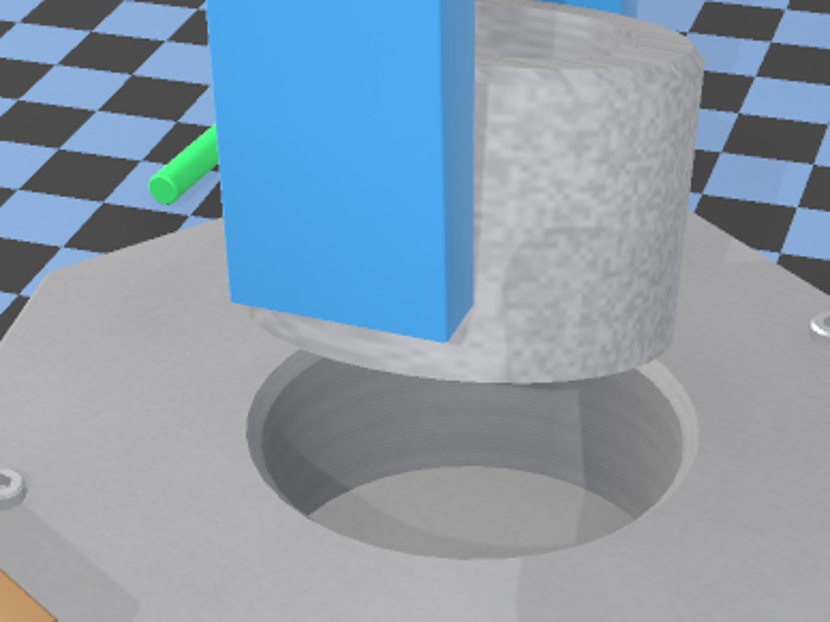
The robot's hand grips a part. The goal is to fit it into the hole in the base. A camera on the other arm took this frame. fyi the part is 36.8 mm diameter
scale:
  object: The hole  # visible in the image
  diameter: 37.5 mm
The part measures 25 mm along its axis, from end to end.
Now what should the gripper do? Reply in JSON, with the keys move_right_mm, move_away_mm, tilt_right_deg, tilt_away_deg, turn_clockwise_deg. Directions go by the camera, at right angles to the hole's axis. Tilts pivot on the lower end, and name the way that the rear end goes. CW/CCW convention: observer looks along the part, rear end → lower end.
{"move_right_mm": 1.3, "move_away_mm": 1.2, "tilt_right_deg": -5, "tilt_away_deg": -15, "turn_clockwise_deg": 0}
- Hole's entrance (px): (471, 421)
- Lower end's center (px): (457, 312)
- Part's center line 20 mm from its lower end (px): (477, 82)
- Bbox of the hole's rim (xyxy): [260, 312, 683, 549]
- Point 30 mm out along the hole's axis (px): (472, 117)
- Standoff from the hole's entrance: 12.1 mm
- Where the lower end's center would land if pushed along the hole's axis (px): (457, 429)
